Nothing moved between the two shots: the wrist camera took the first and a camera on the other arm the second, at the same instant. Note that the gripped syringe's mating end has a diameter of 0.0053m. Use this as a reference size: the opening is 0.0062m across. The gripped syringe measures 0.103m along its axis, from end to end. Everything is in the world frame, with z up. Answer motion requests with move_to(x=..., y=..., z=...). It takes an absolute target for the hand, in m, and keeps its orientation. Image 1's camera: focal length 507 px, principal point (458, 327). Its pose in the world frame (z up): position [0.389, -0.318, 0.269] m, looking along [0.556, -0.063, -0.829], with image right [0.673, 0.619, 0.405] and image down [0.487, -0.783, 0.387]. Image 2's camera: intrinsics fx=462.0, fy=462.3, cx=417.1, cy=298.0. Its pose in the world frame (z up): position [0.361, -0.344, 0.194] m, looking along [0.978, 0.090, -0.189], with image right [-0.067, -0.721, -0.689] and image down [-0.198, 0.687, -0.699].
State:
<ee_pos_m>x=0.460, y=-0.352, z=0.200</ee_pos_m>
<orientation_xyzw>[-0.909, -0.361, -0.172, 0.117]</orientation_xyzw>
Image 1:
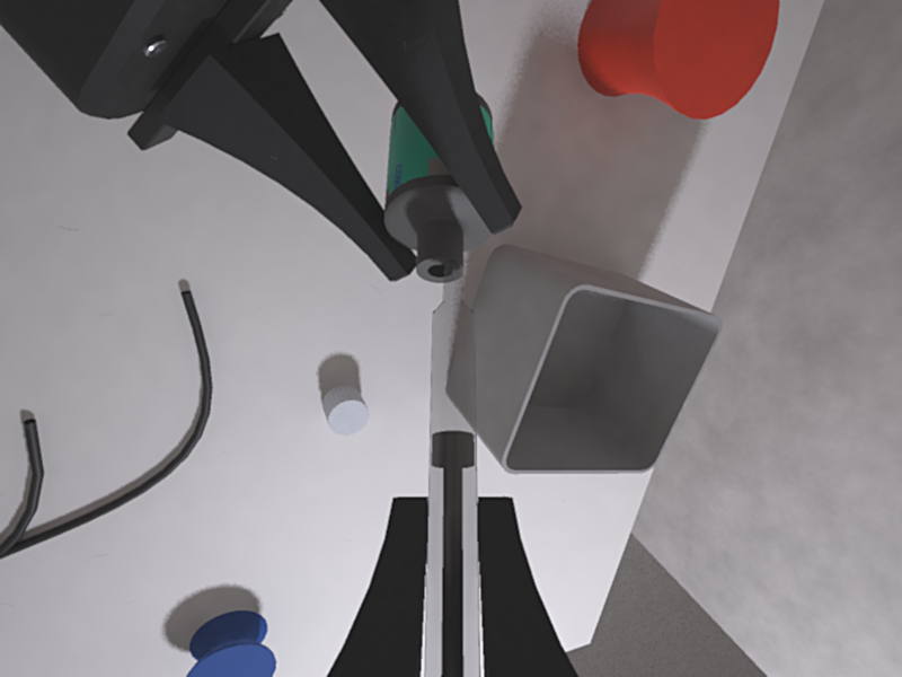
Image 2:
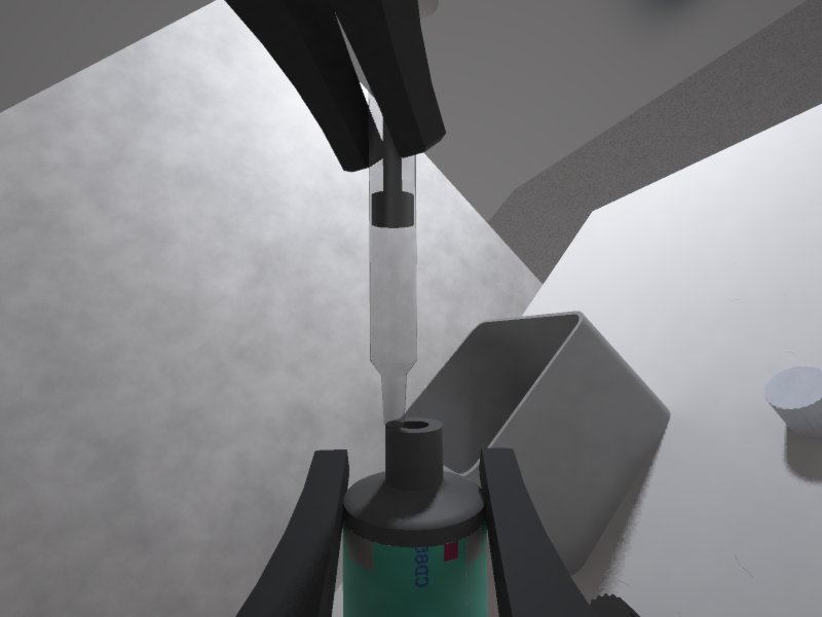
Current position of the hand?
x=0.460, y=-0.352, z=0.200
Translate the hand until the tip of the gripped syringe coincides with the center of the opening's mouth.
move_to(x=0.459, y=-0.355, z=0.197)
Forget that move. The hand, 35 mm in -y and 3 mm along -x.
move_to(x=0.457, y=-0.387, z=0.200)
